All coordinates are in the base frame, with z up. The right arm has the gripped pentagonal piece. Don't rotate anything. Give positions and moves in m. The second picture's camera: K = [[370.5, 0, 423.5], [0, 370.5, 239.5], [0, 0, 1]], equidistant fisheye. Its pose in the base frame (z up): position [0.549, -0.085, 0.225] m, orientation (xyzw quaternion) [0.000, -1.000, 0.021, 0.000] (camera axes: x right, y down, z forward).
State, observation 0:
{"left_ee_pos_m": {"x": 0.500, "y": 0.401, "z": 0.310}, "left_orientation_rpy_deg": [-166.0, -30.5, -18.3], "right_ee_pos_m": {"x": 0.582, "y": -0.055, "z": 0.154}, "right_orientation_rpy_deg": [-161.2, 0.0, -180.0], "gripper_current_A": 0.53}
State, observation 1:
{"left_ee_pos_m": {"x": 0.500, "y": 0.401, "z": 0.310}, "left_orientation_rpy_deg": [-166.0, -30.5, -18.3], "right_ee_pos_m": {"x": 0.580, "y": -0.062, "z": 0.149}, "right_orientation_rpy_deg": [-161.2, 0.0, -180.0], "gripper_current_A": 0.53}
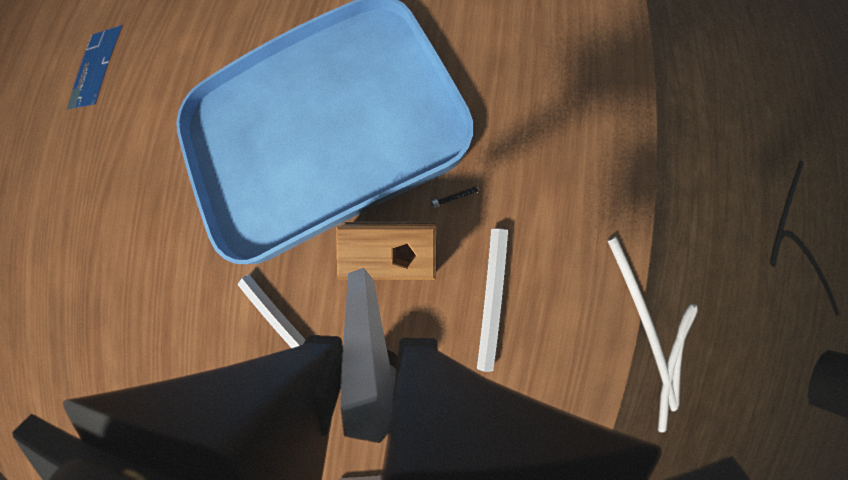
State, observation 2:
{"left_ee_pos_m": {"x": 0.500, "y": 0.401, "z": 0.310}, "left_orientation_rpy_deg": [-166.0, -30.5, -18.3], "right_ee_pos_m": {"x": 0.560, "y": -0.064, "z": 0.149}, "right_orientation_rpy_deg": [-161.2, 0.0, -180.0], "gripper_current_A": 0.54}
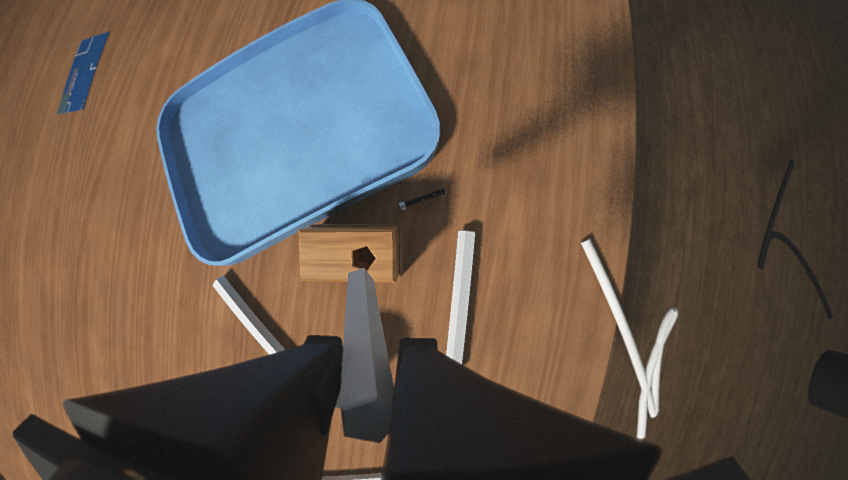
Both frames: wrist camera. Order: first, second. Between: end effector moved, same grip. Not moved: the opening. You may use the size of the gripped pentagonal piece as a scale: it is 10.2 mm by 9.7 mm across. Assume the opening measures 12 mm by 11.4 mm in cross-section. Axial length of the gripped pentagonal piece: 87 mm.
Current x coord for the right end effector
0.560

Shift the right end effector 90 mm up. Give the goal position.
{"x": 0.560, "y": -0.064, "z": 0.239}
